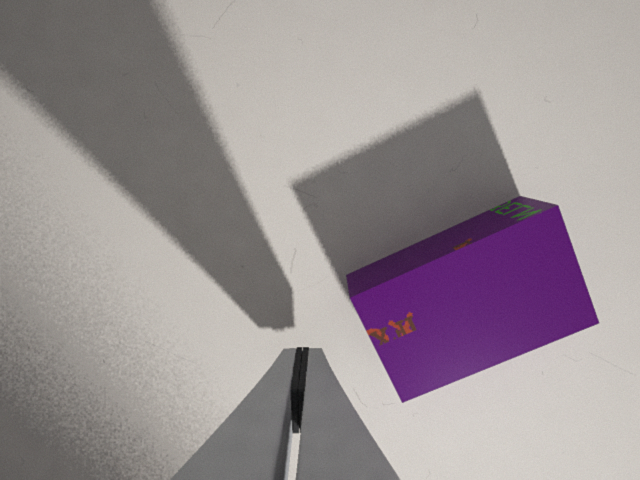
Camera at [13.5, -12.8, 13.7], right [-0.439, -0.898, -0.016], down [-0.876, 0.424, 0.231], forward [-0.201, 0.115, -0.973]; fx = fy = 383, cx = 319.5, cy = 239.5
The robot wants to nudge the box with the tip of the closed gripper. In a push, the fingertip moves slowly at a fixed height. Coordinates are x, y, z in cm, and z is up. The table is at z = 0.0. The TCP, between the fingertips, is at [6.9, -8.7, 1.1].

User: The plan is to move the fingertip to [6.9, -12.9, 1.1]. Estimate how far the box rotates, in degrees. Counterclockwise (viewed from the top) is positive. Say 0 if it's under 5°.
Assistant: 0

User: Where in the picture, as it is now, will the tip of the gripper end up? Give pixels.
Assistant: [407, 320]

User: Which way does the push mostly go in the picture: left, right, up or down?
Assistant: right

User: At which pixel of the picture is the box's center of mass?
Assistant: [462, 297]
